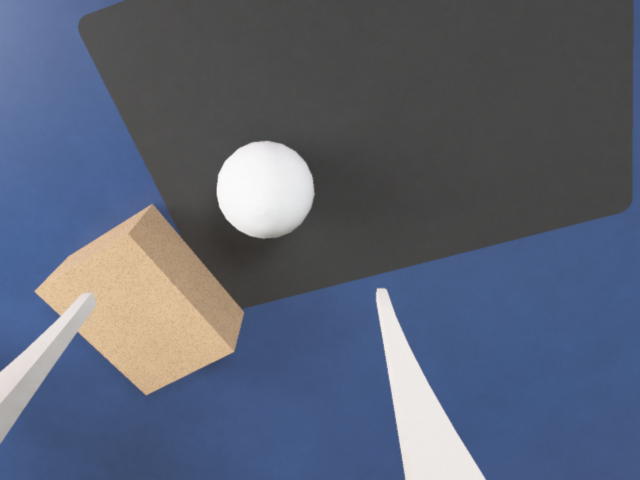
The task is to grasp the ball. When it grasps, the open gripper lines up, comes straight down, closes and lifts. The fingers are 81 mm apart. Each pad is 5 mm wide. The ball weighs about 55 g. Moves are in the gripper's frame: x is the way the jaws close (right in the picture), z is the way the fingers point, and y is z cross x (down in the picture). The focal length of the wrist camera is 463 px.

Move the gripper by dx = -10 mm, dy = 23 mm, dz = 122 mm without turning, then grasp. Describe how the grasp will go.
It slips out of the fingers as they lift.
